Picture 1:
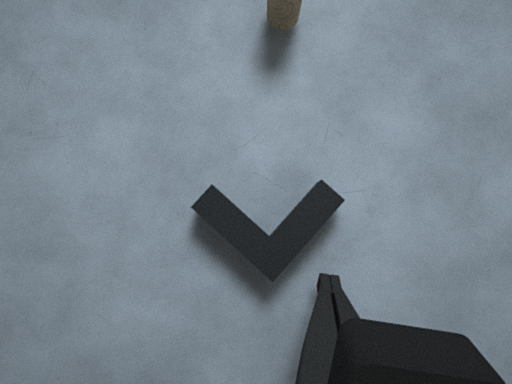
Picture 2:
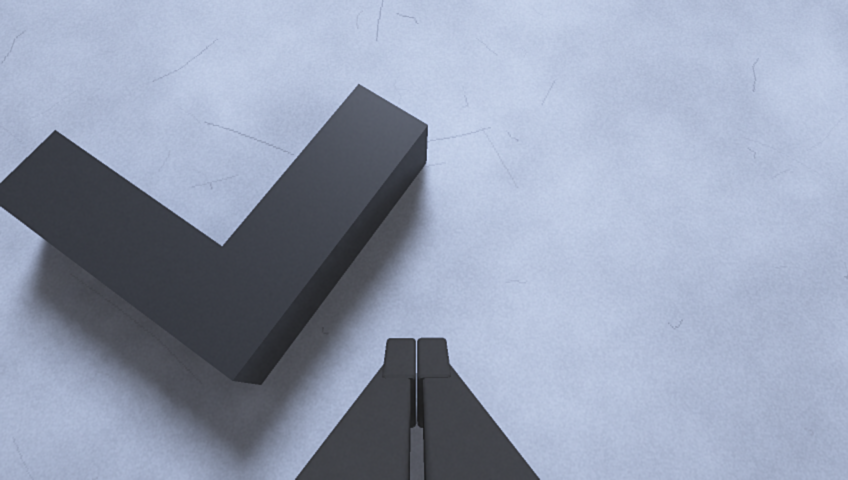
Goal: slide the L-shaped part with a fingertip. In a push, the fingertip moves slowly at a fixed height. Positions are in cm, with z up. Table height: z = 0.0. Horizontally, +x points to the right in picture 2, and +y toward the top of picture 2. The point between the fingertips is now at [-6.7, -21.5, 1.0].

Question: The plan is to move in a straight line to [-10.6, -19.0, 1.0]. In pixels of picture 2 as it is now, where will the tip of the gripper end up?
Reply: [269, 261]

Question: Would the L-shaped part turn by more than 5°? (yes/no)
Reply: no
